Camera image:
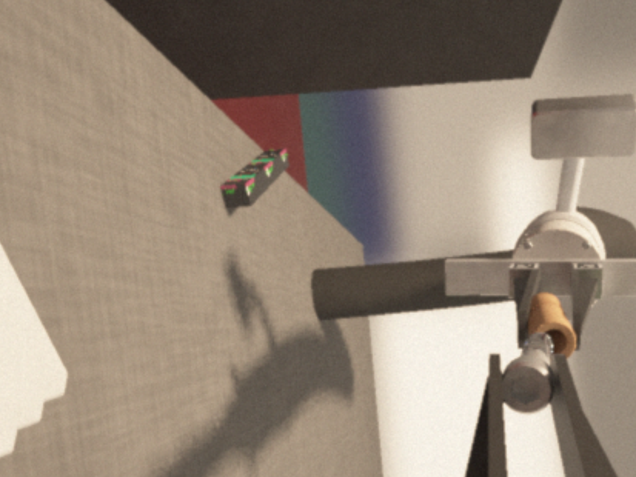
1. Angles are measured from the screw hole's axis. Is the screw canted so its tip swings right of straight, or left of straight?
Right

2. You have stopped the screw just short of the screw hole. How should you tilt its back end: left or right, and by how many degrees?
Right, 7°

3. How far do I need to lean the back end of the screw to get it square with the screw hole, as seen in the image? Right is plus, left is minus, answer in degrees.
7°

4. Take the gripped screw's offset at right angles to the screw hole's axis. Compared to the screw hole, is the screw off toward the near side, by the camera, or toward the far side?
Toward the near side, 2.7 mm.

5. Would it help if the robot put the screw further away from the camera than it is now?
Yes

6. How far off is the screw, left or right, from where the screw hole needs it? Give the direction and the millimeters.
5.2 mm left

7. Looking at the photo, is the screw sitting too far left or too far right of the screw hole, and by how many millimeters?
Too far left, 5.2 mm

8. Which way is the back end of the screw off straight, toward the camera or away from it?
Toward the camera, by 5°.

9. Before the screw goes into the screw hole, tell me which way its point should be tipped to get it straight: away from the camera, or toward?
Toward

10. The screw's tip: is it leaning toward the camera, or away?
away
